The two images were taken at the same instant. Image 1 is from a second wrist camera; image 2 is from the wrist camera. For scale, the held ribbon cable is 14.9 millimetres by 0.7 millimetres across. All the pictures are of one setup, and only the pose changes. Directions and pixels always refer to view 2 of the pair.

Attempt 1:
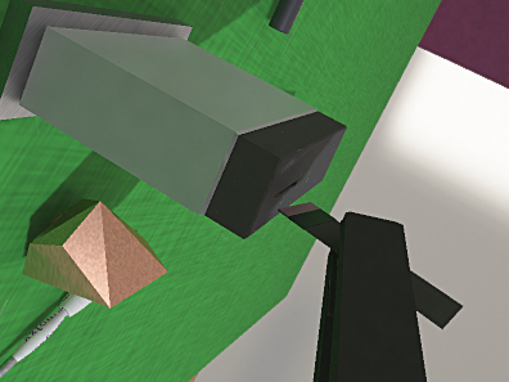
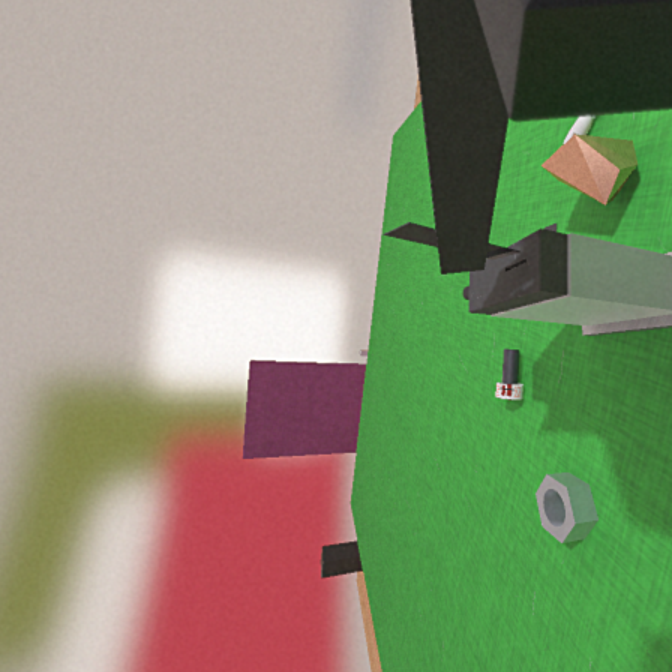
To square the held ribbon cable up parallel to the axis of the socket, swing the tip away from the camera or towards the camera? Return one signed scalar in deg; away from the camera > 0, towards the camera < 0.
-18
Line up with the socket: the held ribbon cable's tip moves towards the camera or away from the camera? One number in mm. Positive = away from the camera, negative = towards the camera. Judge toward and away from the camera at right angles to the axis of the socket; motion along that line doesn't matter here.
-2.0
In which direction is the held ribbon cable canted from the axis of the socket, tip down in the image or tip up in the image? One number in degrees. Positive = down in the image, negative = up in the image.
2
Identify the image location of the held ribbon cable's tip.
(505, 255)
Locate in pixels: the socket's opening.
(515, 265)
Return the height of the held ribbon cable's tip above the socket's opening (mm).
4.0 mm

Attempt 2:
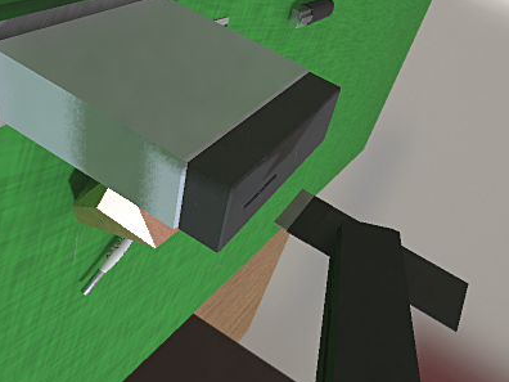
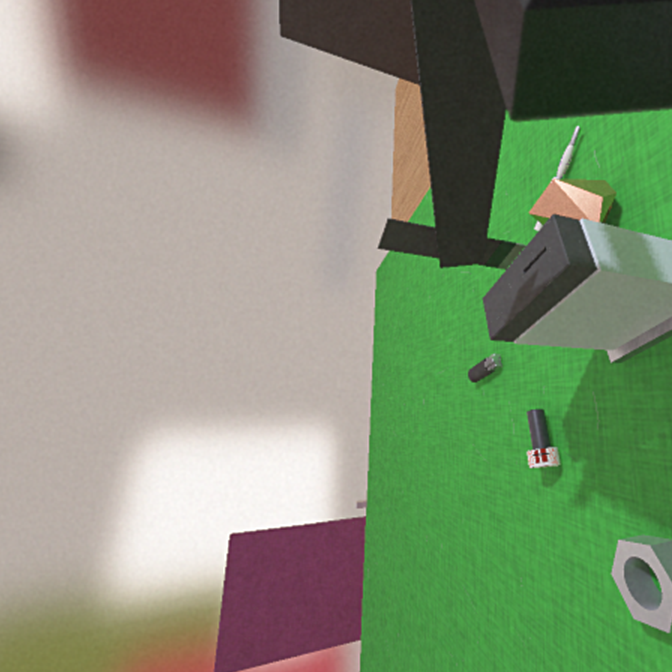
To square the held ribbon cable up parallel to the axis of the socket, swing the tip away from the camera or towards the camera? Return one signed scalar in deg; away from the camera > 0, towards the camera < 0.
0
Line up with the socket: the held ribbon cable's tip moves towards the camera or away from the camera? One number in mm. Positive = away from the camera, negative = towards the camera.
0.0
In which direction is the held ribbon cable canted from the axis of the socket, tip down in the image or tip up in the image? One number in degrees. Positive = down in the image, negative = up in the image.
0
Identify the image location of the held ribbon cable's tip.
(515, 257)
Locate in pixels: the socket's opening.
(534, 260)
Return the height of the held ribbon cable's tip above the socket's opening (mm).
8.6 mm

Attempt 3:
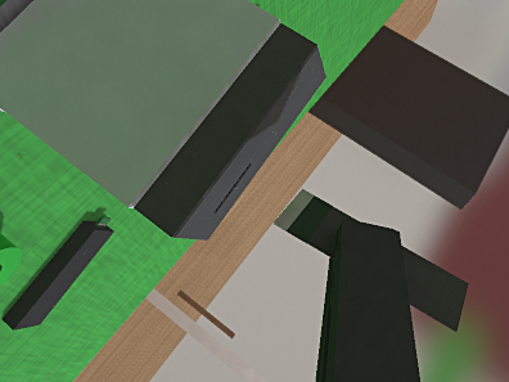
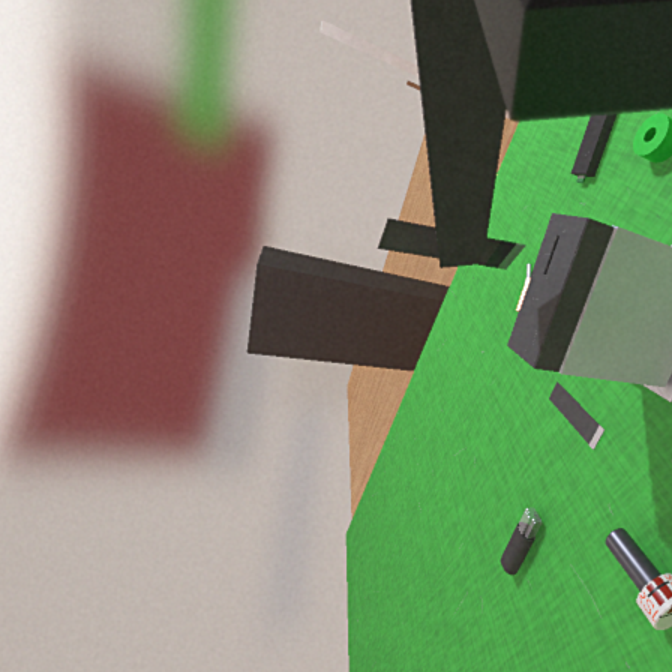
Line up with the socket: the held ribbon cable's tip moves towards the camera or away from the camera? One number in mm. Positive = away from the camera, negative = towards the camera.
0.0
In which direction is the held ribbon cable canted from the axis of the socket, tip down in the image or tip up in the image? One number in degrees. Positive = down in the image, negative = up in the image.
-5
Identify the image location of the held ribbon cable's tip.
(515, 257)
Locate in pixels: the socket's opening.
(551, 255)
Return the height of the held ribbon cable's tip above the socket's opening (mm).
15.5 mm

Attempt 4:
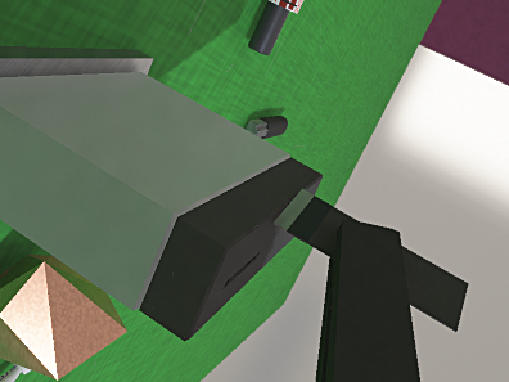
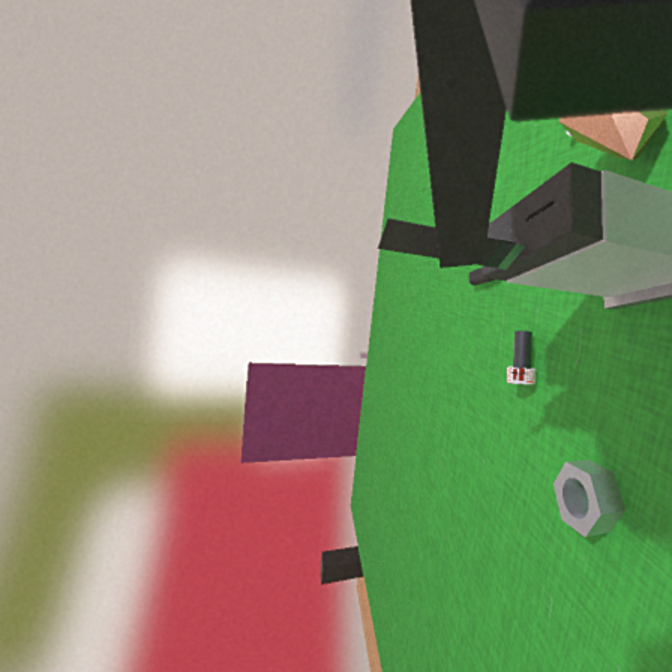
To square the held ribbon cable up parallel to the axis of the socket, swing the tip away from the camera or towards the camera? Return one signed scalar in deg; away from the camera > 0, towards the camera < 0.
0
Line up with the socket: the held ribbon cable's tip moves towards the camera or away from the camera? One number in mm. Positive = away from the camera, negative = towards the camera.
-8.2
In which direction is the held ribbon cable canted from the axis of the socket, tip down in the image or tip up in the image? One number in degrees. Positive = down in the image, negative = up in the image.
0
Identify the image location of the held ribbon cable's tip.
(515, 257)
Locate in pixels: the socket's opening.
(539, 211)
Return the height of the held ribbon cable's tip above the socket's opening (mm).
0.1 mm

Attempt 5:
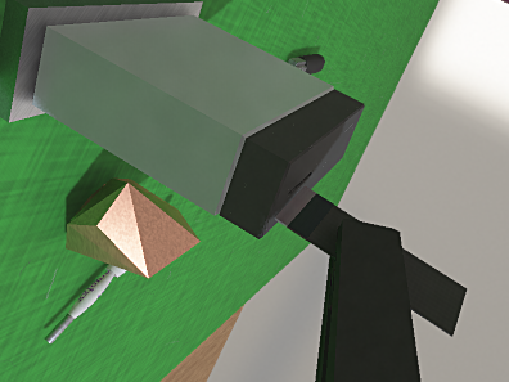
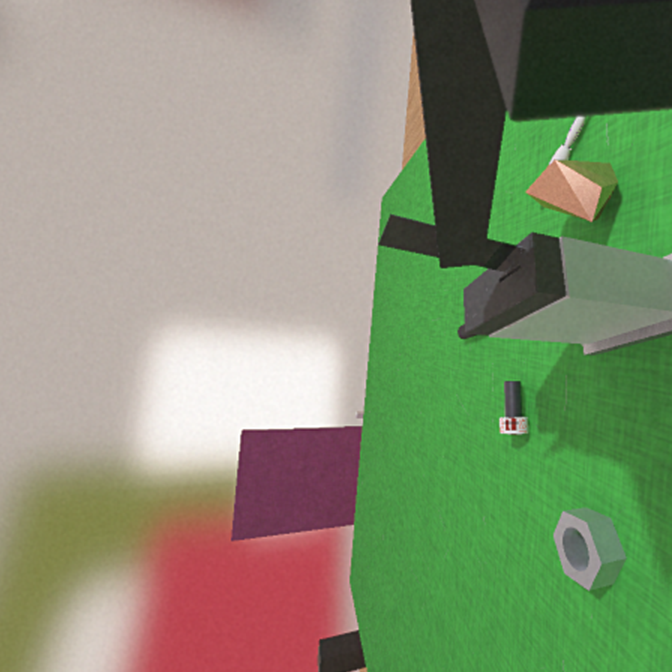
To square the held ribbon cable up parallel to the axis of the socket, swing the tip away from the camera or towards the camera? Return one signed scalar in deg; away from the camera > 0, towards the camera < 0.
-1
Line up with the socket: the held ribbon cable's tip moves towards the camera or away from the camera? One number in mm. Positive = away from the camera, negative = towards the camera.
3.0
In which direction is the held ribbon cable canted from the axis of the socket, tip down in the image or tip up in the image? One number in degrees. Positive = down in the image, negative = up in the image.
3
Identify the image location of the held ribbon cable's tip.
(514, 260)
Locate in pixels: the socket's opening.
(509, 273)
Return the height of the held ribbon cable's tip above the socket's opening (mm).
0.5 mm
